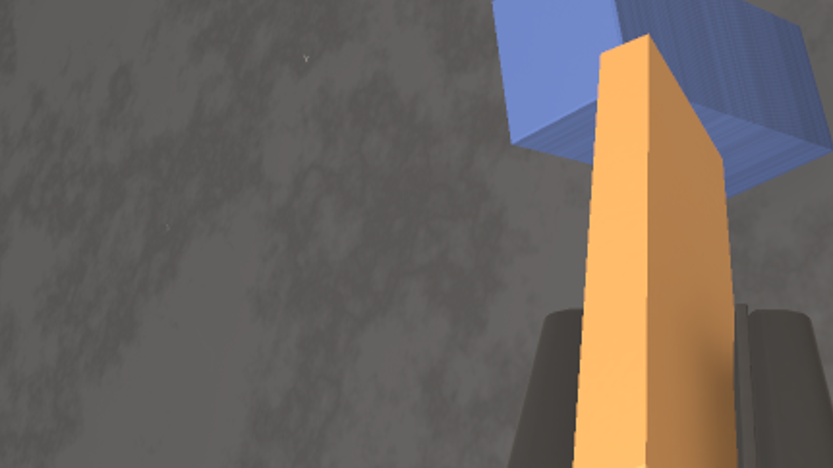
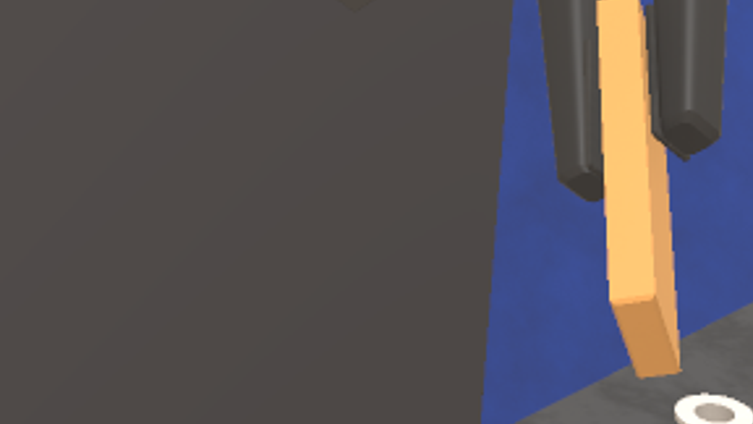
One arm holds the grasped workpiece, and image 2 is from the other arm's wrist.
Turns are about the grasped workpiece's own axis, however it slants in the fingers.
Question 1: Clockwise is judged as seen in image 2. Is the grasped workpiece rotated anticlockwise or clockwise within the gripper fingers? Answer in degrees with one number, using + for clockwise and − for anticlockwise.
26
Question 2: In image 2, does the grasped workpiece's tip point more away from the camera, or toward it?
toward
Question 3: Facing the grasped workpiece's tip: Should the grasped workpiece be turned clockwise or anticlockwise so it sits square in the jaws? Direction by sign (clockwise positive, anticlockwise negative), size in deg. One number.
-26
